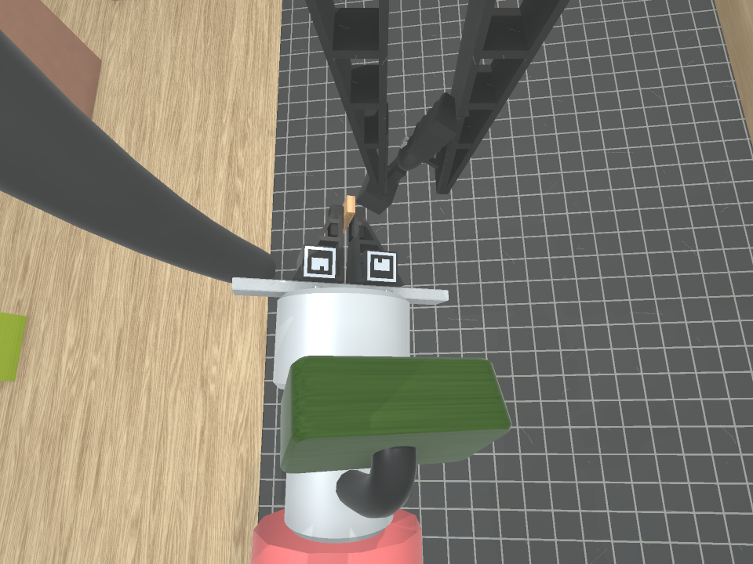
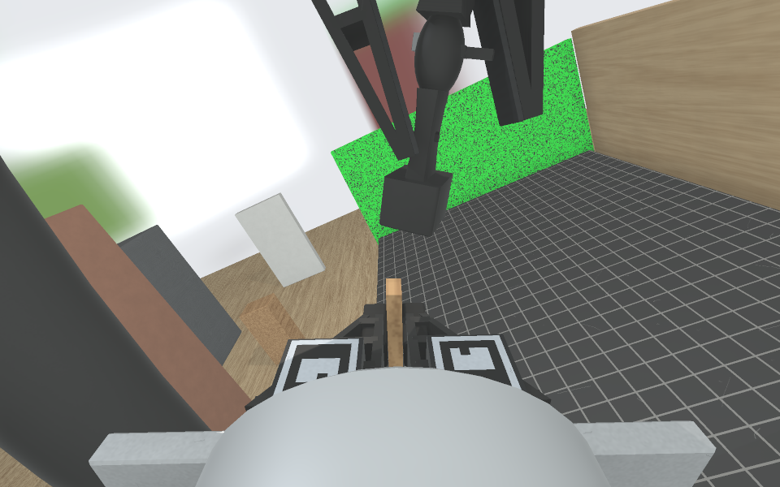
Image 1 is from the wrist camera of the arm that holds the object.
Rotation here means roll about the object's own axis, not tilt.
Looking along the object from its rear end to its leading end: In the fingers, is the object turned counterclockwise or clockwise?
Clockwise
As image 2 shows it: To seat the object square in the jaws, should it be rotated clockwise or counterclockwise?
Counterclockwise
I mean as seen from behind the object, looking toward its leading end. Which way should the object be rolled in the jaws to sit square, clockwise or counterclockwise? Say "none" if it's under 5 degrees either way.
Counterclockwise
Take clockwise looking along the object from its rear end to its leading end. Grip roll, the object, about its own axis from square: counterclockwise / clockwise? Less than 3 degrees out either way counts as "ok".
Clockwise
